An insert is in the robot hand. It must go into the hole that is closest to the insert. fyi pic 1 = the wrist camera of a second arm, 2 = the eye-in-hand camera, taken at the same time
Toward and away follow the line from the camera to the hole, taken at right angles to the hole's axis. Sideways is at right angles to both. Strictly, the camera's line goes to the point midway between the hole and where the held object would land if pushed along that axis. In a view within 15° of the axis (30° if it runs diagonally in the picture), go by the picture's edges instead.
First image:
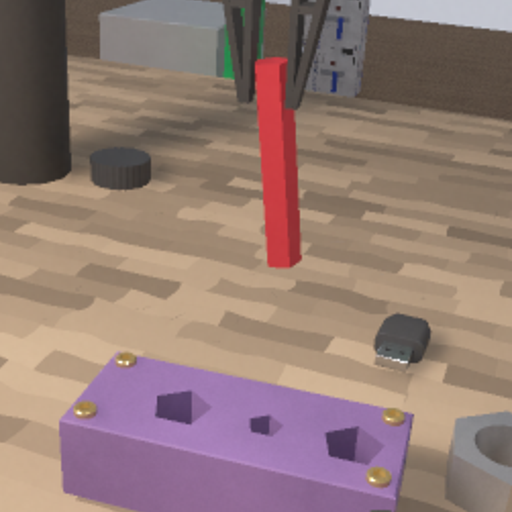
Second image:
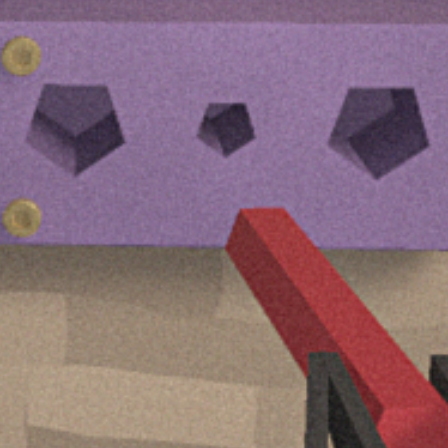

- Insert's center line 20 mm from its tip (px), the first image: (278, 186)
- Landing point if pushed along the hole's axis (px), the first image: (269, 428)
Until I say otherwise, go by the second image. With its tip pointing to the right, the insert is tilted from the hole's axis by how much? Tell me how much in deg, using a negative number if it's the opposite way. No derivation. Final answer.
-7
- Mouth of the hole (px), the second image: (226, 128)
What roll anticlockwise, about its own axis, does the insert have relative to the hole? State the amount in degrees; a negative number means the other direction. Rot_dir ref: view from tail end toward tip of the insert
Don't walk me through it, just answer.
0
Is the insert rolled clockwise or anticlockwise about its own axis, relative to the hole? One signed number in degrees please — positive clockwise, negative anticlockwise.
0
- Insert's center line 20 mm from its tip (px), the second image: (308, 303)
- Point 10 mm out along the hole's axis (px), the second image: (233, 145)
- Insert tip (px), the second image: (260, 236)
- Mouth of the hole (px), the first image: (265, 425)
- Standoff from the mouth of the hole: 52.0 mm
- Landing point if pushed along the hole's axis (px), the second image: (217, 122)
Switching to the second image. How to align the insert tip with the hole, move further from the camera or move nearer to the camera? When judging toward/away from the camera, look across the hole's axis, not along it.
Further
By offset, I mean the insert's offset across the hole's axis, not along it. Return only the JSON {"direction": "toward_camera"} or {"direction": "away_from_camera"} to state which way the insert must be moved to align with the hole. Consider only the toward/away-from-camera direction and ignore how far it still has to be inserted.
{"direction": "away_from_camera"}
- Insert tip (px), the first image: (282, 261)
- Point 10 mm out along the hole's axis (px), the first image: (267, 396)
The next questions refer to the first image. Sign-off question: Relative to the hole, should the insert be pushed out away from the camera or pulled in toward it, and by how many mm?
Out away from the camera, 1.2 mm
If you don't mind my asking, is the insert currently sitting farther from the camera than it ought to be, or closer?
closer
